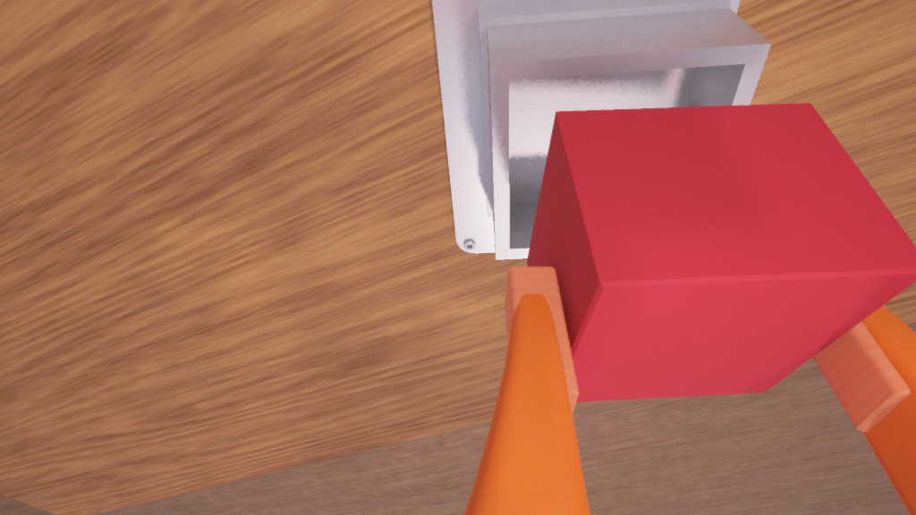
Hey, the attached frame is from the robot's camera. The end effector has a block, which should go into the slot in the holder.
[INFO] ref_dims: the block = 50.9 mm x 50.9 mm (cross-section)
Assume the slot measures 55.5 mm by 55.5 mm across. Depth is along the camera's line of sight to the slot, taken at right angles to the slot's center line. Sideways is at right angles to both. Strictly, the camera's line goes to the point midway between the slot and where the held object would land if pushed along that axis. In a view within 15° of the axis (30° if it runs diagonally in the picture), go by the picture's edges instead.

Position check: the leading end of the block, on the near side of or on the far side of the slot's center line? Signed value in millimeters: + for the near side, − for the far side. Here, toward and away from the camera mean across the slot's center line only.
4.3
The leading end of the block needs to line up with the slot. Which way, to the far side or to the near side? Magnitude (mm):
4.3 mm to the far side
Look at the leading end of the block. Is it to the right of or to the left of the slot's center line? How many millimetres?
5.5 mm right
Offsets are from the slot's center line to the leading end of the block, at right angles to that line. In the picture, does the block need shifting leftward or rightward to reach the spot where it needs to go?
It needs shifting leftward.
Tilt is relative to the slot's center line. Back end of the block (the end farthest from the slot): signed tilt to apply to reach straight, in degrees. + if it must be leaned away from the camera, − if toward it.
-11.1°
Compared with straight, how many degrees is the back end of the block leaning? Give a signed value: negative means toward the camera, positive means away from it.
+11.1°
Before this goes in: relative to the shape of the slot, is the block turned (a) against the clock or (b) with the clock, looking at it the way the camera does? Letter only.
b
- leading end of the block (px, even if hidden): (644, 193)
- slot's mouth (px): (609, 170)
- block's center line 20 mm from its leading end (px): (669, 261)
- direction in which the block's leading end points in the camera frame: [-0.05, -0.81, 0.58]
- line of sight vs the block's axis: 51.6°
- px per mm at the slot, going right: 3.8
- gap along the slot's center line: 19.7 mm
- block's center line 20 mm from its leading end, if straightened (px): (669, 250)
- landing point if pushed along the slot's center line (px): (624, 149)
